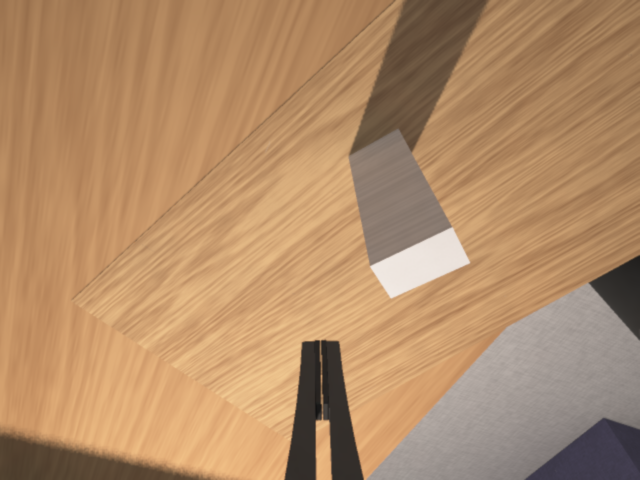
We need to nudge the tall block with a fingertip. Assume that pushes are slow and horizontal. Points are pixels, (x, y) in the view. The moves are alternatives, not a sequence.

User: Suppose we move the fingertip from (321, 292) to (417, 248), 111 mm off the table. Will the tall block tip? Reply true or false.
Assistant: true

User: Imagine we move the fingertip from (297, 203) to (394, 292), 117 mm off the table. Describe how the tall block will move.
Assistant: It starts to tip over.
